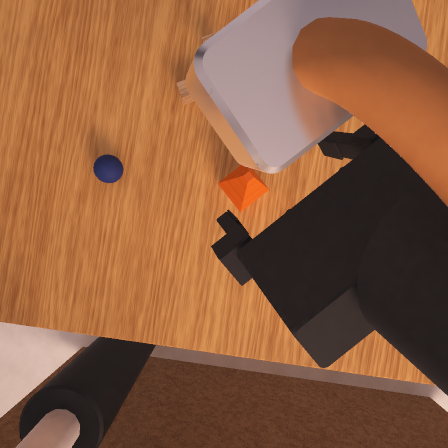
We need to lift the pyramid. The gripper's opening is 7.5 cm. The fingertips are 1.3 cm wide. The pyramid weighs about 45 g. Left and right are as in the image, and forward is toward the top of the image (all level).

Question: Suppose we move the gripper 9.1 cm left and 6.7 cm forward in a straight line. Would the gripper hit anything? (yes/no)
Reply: no
